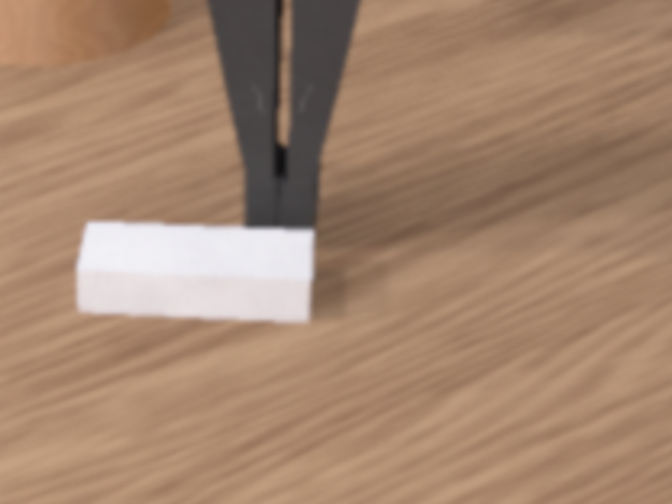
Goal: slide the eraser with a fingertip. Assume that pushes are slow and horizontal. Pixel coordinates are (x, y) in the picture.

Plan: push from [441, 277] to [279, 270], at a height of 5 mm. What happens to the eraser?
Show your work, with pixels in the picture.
In the picture, it goes mostly left.
The center of mass is at [196, 271].
The push's line passes through the center of mass.
Pushing left, through the center of mass, slides it with almost no turn.
Answer: It slides along with almost no turn.
